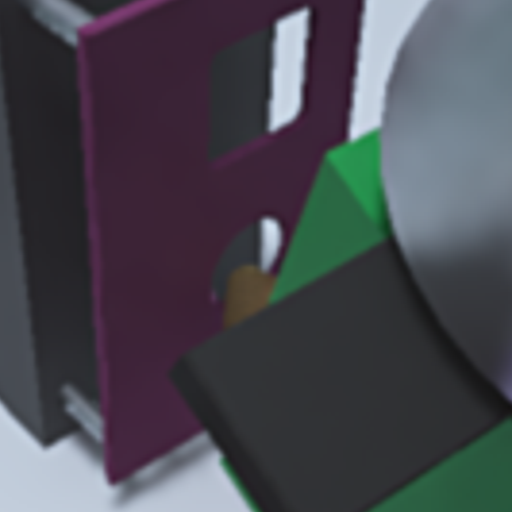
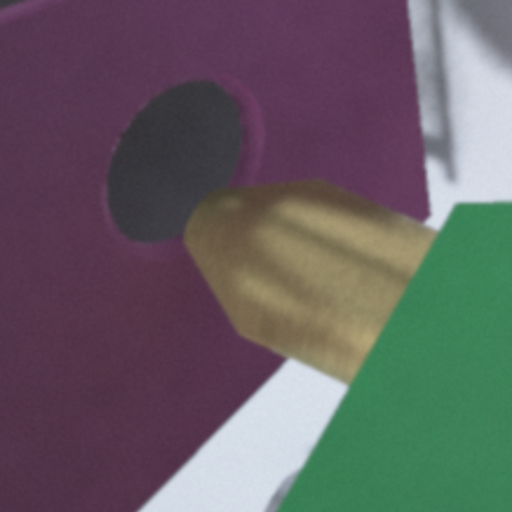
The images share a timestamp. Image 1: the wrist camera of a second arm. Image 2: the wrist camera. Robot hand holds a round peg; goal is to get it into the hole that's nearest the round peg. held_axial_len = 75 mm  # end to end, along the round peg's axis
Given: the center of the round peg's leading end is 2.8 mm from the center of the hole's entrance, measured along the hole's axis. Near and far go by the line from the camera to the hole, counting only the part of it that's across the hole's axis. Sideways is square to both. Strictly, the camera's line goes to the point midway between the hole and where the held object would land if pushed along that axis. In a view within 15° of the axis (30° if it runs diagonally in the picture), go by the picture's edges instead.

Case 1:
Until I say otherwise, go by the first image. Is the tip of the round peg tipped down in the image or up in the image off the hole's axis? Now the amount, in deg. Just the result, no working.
Up, 20°

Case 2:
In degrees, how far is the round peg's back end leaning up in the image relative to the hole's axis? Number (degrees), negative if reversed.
-20

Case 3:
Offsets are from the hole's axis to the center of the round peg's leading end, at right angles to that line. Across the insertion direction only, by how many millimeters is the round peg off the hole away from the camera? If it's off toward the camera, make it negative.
-4.2 mm

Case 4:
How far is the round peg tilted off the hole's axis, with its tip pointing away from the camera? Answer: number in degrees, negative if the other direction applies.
2
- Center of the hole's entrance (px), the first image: [252, 265]
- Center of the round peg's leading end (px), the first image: [243, 276]
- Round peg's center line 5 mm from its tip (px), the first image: [253, 297]
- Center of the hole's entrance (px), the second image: [191, 164]
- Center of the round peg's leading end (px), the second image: [204, 217]
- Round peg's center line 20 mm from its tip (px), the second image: [376, 296]
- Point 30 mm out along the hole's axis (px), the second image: [423, 249]
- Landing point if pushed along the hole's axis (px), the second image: [186, 210]
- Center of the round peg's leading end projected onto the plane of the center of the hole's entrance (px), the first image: [233, 268]

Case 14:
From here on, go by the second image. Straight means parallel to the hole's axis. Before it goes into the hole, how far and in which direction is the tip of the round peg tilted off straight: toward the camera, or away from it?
20° toward the camera

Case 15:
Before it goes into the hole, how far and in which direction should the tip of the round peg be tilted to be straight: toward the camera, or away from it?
20° away from the camera
